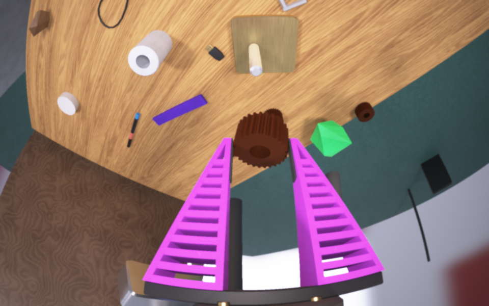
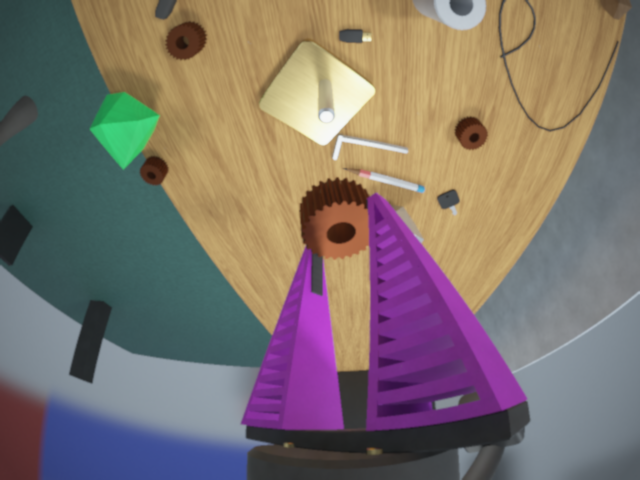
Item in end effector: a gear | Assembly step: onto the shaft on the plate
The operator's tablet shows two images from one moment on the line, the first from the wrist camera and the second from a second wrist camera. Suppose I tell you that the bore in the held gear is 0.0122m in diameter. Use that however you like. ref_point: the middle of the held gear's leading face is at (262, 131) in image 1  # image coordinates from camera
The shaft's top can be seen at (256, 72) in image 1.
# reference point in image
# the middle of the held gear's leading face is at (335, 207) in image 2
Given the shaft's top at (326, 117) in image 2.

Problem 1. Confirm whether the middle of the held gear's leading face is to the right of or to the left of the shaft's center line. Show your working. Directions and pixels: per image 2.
Leading end at (335, 207), shaft at (326, 117)
Gap along the axis ≈ 81.0 mm
Pushed straight on, it lands at (330, 120)
Its miss has a component of 3.6 px to the right
Scale that way ≈ 1.52 px/mm
Offset = 3.6 / 1.52 = 2.4 mm
Final answer: Right
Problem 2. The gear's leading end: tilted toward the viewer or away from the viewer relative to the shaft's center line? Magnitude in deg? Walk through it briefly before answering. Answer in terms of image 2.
If it were straight, the gear would be seen about 46° from end-on
It's seen about 40° from end-on
Its back end leans 46 - 40 = 6° toward the viewer, so its leading end points away from the viewer
Final answer: 6 degrees away
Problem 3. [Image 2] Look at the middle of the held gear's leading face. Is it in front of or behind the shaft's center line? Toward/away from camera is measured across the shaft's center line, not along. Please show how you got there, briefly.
Image 2: leading end at (335, 207), shaft at (326, 117)
Image 1: leading end at (262, 131), shaft at (256, 72)
Let g be the gap along the axis, d the offset away from image 2's camera, and s the offset to the right in image 2
s ≈ 2.4 mm
In image 2 it looks 39.7 mm out along the axis: 0.46 g + 0.89 d - 0.01 s = 39.7
In image 1 it looks 36.7 mm out along the axis: 0.49 g - 0.53 d - 0.69 s = 36.7
Solving: g = 81.2 mm, d = 2.7 mm
Final answer: Behind
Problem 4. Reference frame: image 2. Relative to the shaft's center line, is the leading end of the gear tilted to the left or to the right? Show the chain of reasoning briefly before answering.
Leading end at (335, 207)
10 mm back along its center line: (338, 222)
If it were straight, that would be at (336, 224)
The difference has a component of 2.7 px to the right
At about 2.38 px/mm, that's 2.7 / 2.38 = 1.1 mm
Its back end leans asin(1.1 / 10) = 6° that way, so its leading end points to the left
Final answer: Left
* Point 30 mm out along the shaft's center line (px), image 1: (257, 89)
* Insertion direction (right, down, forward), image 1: [0.00, -0.79, 0.61]
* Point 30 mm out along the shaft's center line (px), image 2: (327, 140)
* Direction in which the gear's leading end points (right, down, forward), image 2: [-0.10, -0.71, 0.70]
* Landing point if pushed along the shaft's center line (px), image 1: (256, 68)
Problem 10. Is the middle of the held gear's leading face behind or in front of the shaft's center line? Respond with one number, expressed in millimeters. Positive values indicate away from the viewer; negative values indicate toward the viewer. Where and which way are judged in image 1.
-3.7
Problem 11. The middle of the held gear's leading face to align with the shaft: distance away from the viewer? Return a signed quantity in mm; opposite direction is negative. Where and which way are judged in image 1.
3.7
